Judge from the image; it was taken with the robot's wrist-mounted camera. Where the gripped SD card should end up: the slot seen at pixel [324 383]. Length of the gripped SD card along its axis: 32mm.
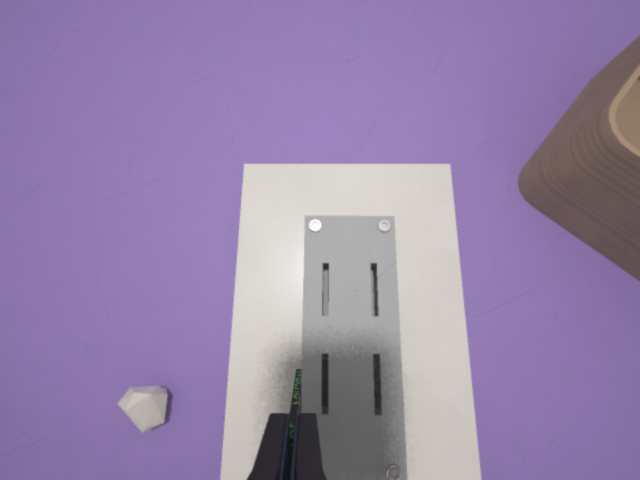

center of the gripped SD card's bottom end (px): (299, 396)
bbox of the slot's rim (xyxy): [321, 353, 328, 414]
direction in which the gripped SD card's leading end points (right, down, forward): [0.00, -0.09, 1.00]
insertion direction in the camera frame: [0.02, 0.24, 0.97]
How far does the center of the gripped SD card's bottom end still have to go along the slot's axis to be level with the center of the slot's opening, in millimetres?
Hard to tell from nearly end-on: about 0 to 15 mm. A side view would settle it.
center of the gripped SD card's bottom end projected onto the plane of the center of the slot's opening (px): (301, 390)
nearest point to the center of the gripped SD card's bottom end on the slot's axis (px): (324, 389)
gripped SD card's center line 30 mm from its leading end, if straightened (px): (290, 421)
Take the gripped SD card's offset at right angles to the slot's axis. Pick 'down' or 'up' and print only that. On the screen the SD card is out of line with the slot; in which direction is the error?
down
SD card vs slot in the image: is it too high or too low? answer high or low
low
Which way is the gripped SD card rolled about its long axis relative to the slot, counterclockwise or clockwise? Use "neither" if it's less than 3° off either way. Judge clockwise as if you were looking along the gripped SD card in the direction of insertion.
neither
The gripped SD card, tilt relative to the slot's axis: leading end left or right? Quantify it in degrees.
left, 1°
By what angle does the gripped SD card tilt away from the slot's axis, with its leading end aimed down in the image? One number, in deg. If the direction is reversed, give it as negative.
-19
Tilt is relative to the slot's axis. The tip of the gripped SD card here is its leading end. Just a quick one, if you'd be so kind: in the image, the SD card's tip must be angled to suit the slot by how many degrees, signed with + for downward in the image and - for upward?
+19°
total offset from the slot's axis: 10.9 mm
